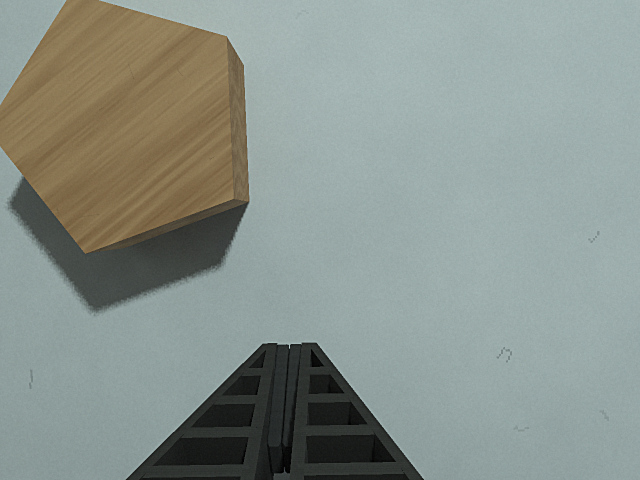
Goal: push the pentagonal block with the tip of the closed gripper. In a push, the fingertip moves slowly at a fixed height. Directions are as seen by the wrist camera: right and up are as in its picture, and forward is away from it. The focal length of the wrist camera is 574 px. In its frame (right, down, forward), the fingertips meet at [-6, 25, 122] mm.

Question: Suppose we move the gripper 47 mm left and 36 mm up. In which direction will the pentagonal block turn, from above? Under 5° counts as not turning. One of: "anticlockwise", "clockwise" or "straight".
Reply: clockwise

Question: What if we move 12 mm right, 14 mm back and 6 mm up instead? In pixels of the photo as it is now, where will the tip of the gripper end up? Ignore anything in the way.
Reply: [348, 343]
